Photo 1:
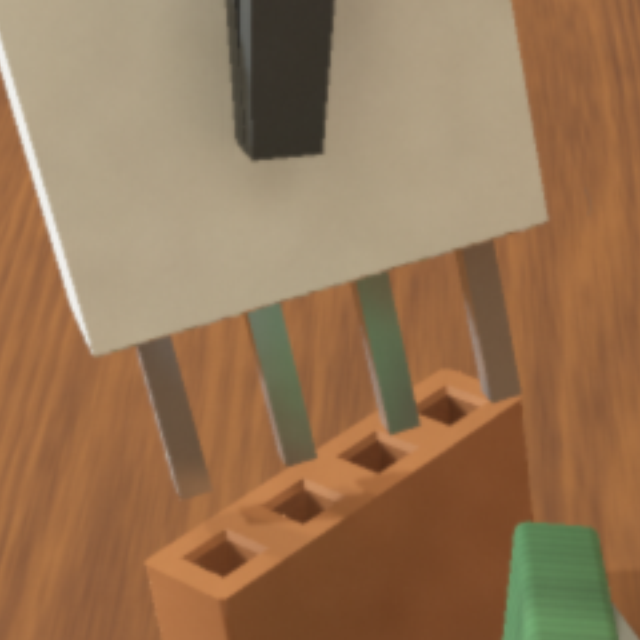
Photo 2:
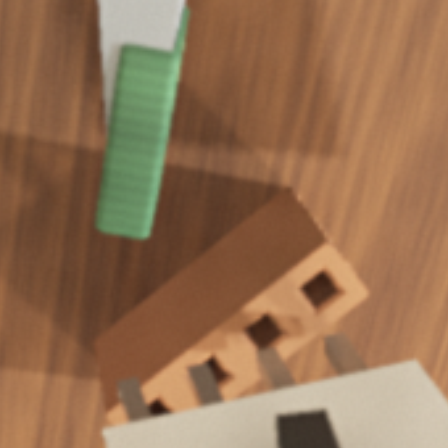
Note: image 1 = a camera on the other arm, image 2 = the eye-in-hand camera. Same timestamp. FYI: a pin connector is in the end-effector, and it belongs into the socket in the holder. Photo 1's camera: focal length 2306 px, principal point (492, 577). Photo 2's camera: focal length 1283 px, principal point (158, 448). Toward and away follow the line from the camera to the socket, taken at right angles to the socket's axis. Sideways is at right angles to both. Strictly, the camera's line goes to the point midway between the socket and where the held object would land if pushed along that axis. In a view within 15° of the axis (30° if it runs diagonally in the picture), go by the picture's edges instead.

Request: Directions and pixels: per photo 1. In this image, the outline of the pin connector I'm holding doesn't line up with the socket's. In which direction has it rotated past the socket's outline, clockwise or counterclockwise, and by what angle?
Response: Clockwise, 30°.
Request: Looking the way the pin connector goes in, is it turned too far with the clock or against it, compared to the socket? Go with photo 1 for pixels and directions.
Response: With it
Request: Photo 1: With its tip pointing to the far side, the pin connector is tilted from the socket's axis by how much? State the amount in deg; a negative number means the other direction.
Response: -3
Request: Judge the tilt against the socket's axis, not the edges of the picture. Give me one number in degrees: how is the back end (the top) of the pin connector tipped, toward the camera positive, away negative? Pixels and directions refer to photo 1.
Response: -3°
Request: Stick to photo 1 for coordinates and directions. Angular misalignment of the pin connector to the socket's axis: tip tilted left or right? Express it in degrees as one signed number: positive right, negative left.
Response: 4
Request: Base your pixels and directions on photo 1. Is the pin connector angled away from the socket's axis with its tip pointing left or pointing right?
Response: right
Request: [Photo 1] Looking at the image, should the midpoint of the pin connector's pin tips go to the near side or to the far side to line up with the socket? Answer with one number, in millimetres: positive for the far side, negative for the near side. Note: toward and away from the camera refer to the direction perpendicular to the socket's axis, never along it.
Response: 0
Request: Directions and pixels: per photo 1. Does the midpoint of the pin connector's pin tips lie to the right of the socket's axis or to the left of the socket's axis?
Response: right
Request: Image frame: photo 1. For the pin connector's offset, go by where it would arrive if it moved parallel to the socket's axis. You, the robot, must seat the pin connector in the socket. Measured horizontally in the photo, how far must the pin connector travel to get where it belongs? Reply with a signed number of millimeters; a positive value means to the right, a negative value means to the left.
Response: -1 mm
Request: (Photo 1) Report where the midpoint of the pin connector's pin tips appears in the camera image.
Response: (349, 440)
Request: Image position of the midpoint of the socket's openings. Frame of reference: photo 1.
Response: (340, 476)
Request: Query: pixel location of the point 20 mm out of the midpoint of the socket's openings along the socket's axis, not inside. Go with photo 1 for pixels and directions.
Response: (303, 234)
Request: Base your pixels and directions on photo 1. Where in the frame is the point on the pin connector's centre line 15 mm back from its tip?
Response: (306, 255)
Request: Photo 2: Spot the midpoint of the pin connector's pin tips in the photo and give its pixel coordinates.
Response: (231, 365)
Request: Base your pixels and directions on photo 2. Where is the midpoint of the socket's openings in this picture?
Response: (236, 355)
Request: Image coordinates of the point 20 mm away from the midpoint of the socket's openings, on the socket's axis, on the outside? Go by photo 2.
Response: (270, 437)
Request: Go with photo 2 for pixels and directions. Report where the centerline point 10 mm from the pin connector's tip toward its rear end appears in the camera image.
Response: (254, 409)
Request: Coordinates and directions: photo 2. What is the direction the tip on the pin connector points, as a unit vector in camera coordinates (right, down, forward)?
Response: [-0.19, -0.53, 0.83]
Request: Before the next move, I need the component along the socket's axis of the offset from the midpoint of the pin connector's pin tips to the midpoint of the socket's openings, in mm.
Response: 3
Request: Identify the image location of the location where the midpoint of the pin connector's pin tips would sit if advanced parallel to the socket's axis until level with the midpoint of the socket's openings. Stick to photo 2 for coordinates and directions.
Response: (227, 354)
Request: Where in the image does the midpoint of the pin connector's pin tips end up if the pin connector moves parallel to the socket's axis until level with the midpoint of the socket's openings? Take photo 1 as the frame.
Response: (355, 475)
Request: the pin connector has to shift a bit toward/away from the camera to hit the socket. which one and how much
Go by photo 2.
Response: away, 1 mm
